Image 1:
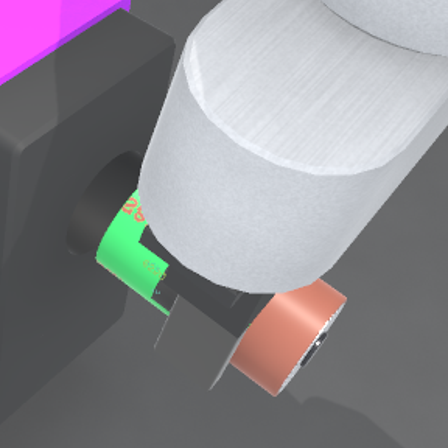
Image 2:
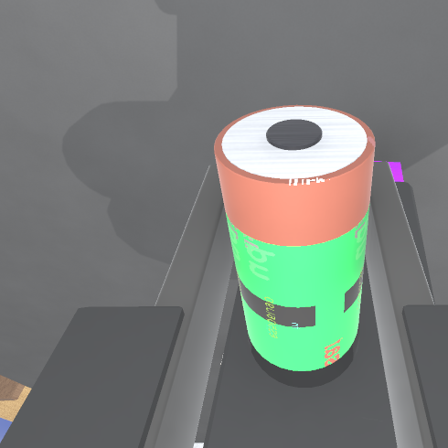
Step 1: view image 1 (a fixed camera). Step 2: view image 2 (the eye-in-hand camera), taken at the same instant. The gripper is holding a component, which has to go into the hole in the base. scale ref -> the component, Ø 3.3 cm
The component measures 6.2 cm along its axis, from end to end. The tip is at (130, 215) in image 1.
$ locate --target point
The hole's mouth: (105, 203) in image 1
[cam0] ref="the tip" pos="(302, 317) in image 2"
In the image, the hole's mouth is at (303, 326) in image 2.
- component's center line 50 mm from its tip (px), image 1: (277, 323)
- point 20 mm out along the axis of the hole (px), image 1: (160, 239)
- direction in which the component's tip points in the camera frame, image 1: [-0.75, -0.55, 0.35]
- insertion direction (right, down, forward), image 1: [-0.73, -0.48, 0.49]
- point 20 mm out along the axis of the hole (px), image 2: (305, 294)
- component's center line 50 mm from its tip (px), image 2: (296, 180)
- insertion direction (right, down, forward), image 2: [-0.02, 0.72, 0.69]
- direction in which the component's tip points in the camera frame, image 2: [0.03, 0.82, 0.57]
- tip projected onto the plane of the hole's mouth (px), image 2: (301, 330)
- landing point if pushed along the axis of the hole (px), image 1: (107, 199)

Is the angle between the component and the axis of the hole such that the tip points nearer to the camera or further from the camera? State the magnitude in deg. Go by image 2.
nearer, 8.7°

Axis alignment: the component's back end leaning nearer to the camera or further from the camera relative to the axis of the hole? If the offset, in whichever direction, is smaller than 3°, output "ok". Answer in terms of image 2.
further

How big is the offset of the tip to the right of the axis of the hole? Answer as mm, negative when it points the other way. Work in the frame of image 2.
-1

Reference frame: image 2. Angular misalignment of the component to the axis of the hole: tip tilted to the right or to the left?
right

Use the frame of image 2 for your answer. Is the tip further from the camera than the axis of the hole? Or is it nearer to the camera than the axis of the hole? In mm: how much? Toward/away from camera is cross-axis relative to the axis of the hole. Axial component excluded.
nearer, 1 mm

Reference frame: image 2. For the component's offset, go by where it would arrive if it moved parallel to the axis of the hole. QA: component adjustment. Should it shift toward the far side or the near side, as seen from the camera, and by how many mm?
Far side, 1 mm

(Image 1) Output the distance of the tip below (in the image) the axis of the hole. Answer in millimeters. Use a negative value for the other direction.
-1

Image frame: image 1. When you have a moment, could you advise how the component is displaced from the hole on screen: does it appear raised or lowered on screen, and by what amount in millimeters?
Raised, 1 mm
